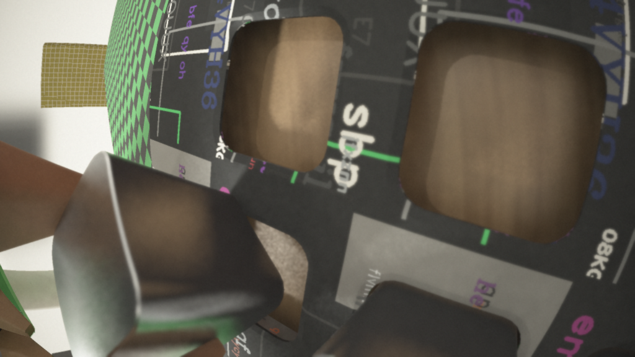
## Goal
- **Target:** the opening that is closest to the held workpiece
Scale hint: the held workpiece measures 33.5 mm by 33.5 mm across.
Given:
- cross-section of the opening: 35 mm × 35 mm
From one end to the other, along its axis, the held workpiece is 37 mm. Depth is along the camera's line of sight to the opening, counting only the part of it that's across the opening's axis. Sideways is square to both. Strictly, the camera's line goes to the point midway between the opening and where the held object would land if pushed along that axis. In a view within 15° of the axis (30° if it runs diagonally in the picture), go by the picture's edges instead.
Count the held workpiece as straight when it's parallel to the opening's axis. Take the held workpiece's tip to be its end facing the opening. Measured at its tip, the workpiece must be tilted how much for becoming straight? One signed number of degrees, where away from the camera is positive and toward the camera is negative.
-17.8°
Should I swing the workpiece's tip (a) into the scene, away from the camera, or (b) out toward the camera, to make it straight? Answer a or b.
b
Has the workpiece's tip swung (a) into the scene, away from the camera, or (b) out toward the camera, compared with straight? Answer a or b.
a
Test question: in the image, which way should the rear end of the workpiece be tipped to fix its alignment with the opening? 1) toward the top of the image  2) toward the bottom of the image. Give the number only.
2
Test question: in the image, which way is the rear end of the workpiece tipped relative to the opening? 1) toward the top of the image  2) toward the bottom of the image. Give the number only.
1
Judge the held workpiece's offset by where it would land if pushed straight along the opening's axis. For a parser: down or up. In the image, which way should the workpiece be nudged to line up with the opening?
down
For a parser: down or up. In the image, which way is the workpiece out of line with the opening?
up
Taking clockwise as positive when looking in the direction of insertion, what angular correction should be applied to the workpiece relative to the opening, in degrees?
-32.0°
